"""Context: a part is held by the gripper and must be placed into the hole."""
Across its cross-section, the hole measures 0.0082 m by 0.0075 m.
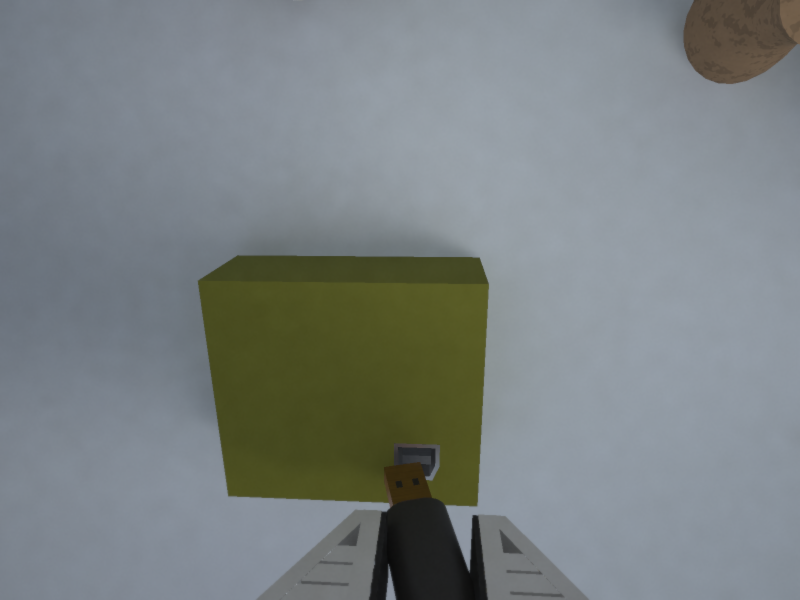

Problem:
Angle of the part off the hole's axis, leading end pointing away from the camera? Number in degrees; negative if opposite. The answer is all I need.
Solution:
-6
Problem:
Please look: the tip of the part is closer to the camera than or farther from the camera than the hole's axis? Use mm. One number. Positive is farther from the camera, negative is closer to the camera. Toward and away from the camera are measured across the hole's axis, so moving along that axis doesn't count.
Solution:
2.0
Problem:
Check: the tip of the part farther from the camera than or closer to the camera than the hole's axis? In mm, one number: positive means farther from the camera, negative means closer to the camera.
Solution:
2.0
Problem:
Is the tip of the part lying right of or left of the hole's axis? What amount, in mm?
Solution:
3.0 mm left
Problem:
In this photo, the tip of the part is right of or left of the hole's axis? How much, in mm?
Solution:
3.0 mm left
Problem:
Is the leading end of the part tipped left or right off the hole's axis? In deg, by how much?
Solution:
16° left
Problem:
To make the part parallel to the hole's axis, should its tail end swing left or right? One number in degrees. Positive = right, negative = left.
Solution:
-16
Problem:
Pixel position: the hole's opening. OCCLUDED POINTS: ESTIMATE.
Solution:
(416, 462)
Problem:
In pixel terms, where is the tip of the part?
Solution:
(401, 476)
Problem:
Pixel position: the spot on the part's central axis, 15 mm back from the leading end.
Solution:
(417, 532)
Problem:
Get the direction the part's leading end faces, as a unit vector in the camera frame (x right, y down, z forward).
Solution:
[-0.20, -0.42, 0.89]
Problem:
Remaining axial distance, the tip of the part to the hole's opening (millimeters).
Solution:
2.8 mm
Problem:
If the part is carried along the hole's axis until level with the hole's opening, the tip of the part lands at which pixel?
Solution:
(402, 468)
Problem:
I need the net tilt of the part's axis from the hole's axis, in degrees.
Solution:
17
